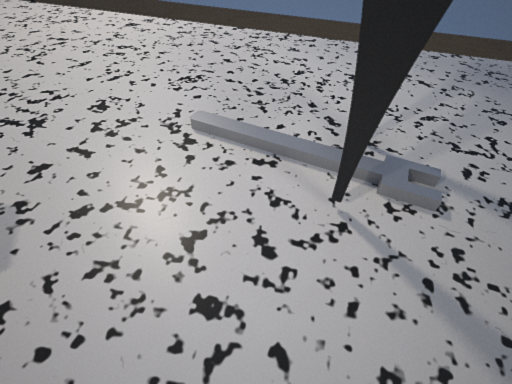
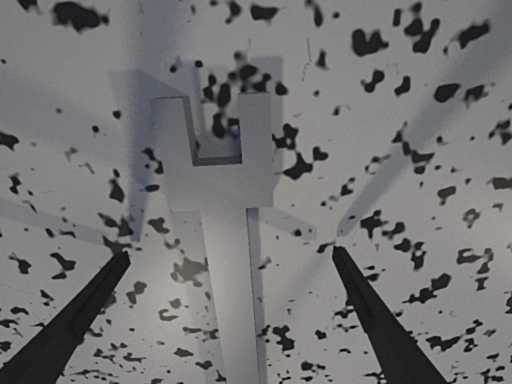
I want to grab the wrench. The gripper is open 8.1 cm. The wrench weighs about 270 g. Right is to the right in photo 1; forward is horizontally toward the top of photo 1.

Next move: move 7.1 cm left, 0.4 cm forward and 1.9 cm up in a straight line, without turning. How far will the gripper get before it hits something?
All the way
